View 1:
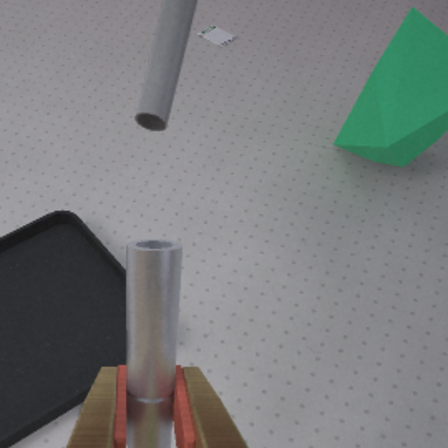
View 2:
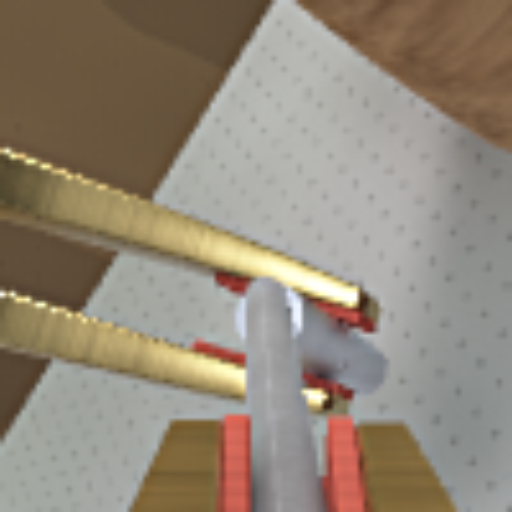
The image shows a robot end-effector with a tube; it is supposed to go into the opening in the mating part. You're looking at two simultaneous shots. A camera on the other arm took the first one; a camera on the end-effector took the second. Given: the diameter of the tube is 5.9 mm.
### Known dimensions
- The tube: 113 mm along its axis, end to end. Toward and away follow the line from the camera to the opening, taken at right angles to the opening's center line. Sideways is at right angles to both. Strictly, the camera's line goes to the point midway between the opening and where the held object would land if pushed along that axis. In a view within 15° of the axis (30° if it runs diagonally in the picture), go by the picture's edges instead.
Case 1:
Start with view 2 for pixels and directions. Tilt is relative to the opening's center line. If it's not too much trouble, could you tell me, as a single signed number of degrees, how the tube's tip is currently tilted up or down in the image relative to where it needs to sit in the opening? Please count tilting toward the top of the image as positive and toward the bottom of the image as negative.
+8.4°
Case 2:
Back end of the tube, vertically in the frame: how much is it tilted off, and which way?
8.4°, down
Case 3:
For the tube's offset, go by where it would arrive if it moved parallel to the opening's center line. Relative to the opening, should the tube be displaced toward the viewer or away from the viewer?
Away from the viewer
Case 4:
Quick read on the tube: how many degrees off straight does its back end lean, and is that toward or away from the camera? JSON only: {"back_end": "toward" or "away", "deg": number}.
{"back_end": "toward", "deg": 26.0}
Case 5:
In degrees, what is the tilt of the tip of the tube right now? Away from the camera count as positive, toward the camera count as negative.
+26.0°
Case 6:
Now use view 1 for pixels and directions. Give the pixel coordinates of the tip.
(150, 122)
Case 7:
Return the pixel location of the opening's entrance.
(154, 244)
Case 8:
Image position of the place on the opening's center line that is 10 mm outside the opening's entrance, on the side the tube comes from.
(156, 186)
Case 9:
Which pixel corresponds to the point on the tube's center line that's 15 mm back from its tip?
(172, 32)
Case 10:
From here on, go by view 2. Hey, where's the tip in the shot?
(266, 297)
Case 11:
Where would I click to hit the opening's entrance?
(269, 316)
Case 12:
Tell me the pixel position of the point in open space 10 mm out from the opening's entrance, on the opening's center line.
(249, 305)
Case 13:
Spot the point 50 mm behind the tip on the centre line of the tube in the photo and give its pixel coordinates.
(274, 381)
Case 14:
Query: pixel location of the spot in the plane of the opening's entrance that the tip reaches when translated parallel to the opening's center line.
(304, 320)
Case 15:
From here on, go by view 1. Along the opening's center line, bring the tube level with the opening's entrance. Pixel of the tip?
(148, 238)
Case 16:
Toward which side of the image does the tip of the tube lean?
Left
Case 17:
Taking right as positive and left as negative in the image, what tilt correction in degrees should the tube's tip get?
13.1°
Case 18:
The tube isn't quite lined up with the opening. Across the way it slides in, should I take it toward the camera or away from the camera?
toward
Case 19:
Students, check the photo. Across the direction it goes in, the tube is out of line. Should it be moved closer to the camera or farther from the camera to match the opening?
Closer
